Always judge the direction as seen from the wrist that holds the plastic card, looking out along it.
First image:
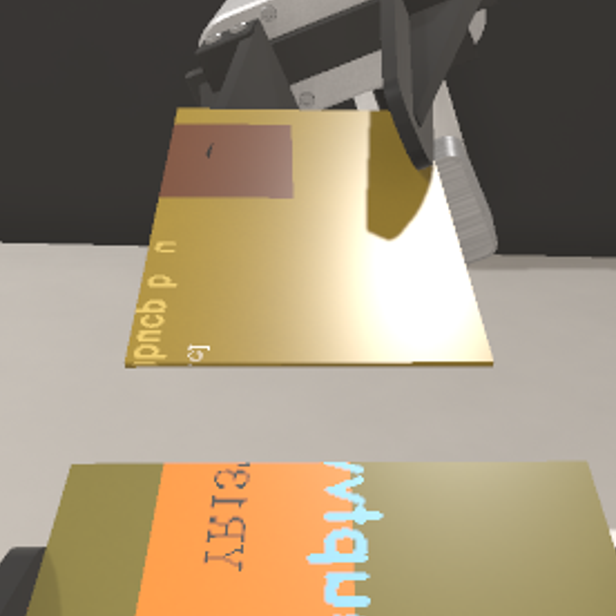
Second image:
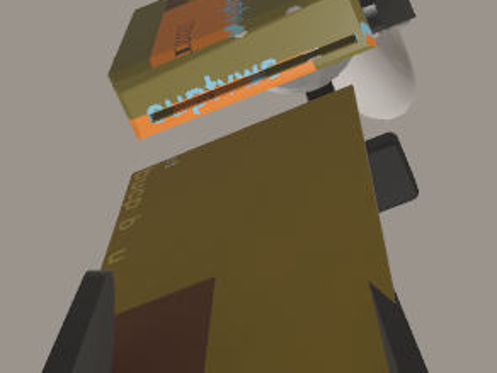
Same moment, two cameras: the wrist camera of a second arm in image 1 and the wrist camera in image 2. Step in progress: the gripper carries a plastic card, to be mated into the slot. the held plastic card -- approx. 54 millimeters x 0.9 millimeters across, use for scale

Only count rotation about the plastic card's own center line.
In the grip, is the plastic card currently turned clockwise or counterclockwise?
counterclockwise
